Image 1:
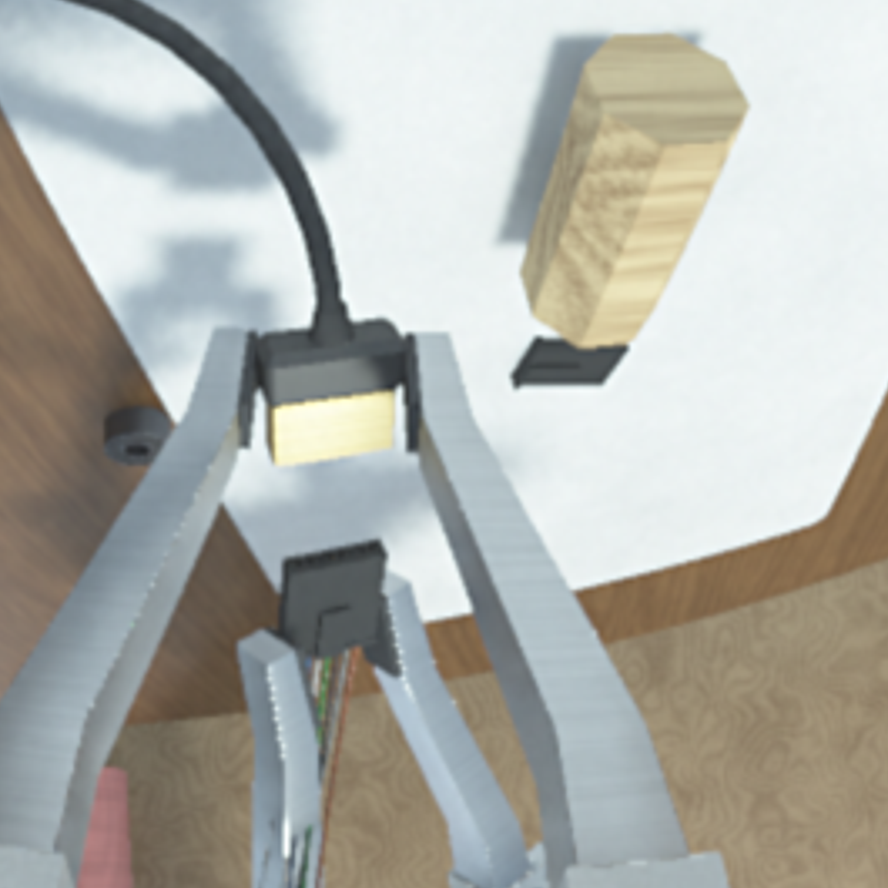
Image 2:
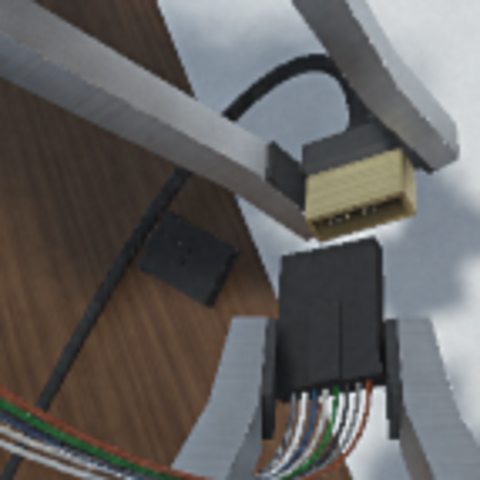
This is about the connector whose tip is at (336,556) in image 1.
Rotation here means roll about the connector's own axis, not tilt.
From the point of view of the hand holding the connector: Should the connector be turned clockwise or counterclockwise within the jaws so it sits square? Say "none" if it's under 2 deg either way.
clockwise

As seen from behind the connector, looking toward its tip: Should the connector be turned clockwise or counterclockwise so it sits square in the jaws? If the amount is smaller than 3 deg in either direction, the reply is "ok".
clockwise

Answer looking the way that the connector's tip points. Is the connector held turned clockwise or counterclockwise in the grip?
counterclockwise
